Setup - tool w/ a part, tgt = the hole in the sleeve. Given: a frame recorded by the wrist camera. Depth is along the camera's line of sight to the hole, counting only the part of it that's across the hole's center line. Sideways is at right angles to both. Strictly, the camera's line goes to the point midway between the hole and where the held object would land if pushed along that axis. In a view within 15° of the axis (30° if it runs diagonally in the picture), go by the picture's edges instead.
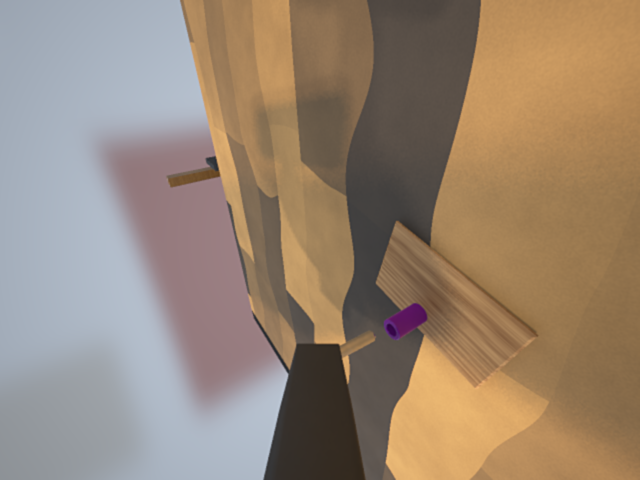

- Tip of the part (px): (373, 334)
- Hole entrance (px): (391, 330)
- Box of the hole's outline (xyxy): [386, 323, 396, 336]
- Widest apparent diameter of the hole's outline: 15 px
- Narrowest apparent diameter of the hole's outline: 7 px
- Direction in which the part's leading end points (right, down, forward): [0.86, -0.28, 0.41]
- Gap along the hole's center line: 9 mm
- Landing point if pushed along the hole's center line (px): (386, 326)
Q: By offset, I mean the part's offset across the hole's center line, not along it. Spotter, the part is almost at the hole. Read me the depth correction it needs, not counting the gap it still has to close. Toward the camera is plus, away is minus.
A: +2 mm
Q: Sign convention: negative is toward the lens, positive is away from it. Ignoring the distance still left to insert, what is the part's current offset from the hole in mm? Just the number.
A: 2
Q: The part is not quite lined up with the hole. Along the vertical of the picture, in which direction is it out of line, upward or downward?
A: Upward
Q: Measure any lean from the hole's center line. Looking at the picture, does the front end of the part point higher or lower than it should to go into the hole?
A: lower
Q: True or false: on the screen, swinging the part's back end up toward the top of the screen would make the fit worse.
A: True
